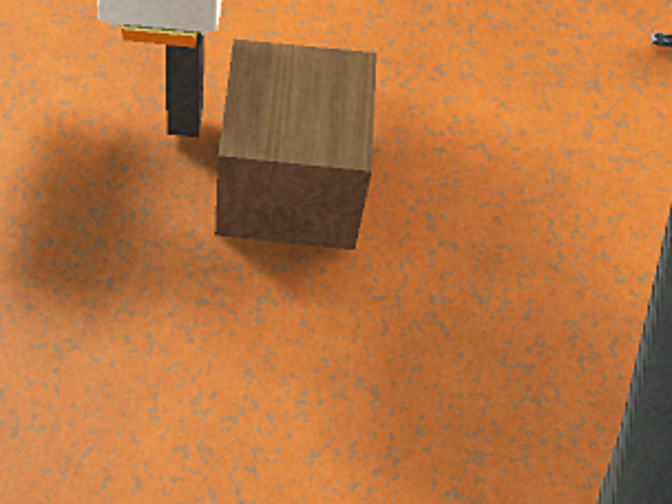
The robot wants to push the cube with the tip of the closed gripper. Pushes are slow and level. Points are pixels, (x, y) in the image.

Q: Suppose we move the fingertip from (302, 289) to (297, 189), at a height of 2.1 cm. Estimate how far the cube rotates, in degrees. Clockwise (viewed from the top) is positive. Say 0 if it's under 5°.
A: 0
